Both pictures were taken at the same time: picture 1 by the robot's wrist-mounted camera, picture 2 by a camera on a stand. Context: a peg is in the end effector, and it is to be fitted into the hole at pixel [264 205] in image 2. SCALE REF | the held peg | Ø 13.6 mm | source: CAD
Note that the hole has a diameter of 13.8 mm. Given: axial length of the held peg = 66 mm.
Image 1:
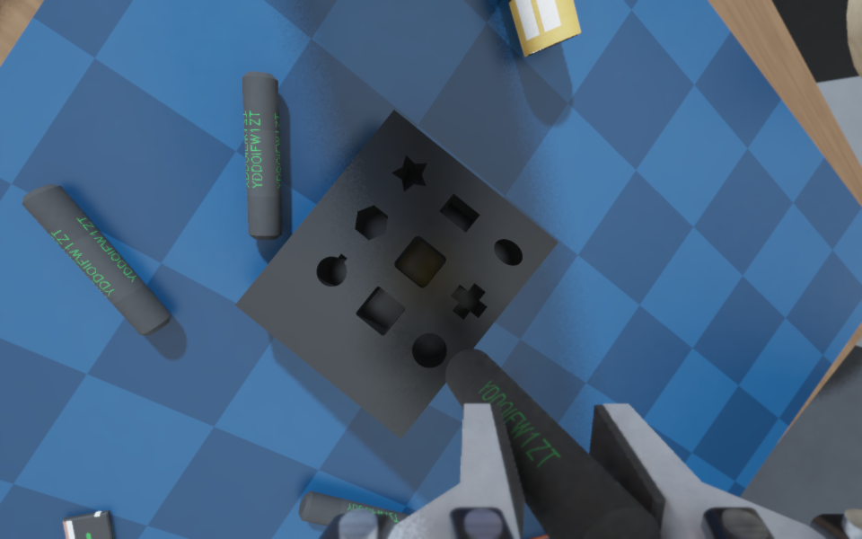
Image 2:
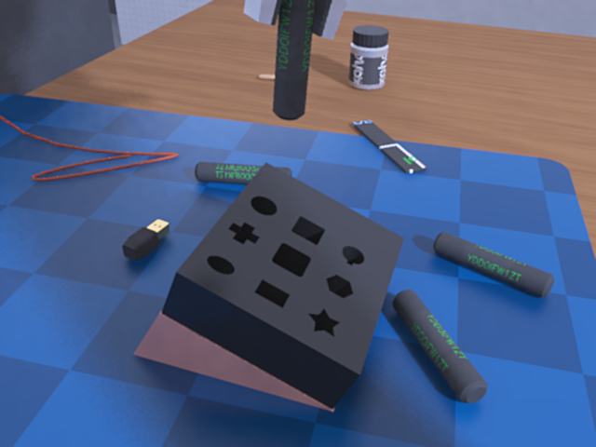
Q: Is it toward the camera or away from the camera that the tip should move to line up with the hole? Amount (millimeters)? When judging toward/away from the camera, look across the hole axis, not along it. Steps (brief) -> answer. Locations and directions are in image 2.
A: Tip at (288, 115), hole at (264, 205)
Gap along the axis ≈ 55.4 mm
Pushed straight in, it lands at (247, 210)
Its miss has a component of 10.8 px toward the camera
Scale that way ≈ 1.28 px/mm
Offset = 10.8 / 1.28 = 8.4 mm
Final answer: away, 8.4 mm

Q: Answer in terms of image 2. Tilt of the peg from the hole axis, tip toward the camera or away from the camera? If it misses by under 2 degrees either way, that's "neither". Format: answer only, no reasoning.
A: toward

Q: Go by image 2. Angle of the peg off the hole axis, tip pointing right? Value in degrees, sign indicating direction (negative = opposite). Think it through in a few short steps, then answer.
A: Tip at (288, 115)
30 mm back along its center line: (293, 44)
If it were straight, that would be at (315, 52)
The difference has a component of 23.3 px left
At about 2.59 px/mm, that's 23.3 / 2.59 = 9.0 mm
Its rear end leans asin(9.0 / 30) = 17° that way, so its tip points right
Final answer: 17

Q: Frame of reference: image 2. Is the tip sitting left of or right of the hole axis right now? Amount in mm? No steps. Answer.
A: left, 6.5 mm
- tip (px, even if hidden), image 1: (467, 369)
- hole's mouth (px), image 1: (429, 350)
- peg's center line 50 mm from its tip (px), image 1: (564, 486)
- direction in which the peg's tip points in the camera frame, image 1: [-0.25, -0.18, 0.95]
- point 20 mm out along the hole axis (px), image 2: (278, 175)
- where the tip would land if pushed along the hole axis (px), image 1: (454, 340)

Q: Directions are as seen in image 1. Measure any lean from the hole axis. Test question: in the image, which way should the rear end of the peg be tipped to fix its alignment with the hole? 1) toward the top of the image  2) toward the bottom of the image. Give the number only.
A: 1

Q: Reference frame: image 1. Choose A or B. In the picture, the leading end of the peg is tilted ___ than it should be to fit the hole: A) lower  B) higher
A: B

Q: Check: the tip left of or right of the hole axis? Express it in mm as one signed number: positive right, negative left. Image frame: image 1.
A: 9.9

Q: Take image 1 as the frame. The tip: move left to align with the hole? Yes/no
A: yes

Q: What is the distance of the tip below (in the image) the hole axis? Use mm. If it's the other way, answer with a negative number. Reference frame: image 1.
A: -3.9

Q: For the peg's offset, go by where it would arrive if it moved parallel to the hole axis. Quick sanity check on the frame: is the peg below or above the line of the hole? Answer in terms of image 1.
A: Above
